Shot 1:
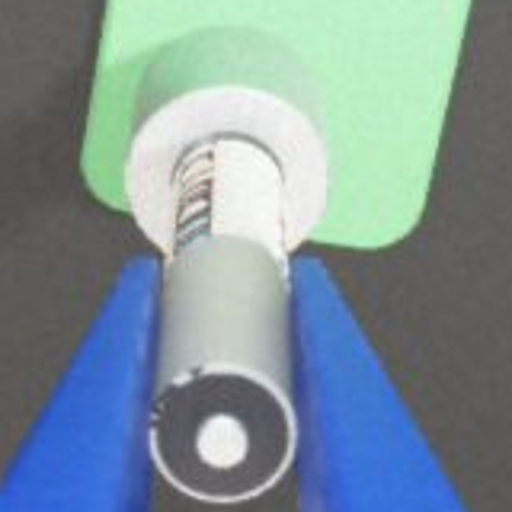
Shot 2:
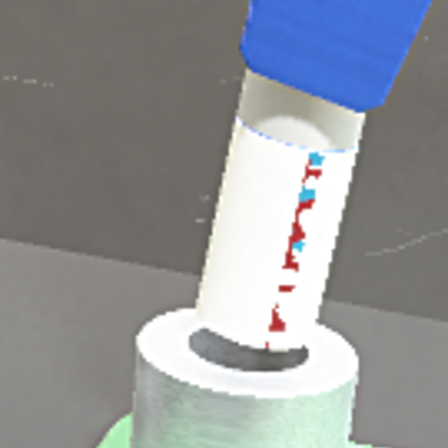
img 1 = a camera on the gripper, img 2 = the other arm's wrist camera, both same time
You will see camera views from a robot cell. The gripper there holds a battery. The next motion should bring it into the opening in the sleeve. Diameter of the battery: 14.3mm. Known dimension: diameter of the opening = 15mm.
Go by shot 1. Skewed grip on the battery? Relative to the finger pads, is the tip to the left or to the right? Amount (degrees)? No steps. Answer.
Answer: 1 degree right
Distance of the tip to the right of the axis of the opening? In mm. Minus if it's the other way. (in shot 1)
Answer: +0.1
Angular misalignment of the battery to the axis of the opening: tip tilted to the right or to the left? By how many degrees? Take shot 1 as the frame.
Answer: 1 degree right
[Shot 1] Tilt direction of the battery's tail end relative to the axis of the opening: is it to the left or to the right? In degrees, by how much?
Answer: 1 degree left
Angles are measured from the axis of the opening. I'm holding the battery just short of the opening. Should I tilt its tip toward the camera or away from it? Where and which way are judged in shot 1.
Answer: Toward the camera.
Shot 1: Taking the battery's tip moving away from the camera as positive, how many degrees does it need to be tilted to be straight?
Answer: -7°
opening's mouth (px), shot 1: (227, 182)
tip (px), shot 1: (228, 192)
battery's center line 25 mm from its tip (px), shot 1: (225, 296)
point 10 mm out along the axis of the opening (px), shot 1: (227, 227)
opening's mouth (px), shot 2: (248, 347)
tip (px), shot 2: (253, 326)
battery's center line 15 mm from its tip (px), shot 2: (280, 206)
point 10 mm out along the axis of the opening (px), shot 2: (256, 268)
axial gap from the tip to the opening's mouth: 2.8 mm
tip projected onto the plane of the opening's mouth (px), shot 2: (250, 348)
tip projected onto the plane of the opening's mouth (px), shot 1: (228, 180)
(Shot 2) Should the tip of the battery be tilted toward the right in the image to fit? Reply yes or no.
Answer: yes
